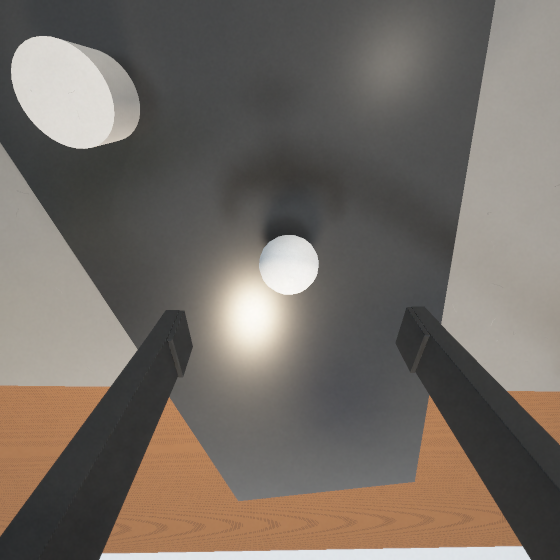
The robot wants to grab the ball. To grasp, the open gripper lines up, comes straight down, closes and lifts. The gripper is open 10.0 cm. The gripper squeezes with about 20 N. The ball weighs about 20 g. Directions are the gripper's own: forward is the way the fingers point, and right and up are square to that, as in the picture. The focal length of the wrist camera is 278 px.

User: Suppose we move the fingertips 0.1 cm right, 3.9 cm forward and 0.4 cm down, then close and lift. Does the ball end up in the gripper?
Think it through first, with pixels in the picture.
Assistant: Open fingertips: (208, 289) and (375, 287)
Their height above the table: 4.8 cm
Way in: clear.
Between the pads: nothing. They close 0.7 cm short of it.
Answer: No.

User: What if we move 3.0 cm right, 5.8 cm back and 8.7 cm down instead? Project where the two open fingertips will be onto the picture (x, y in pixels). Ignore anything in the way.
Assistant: (256, 553) and (468, 546)

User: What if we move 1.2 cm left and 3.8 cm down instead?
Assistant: (178, 381) and (361, 377)

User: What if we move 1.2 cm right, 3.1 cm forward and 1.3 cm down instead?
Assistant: (226, 308) and (395, 306)

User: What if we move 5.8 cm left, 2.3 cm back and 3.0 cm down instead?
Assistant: (59, 415) and (280, 410)
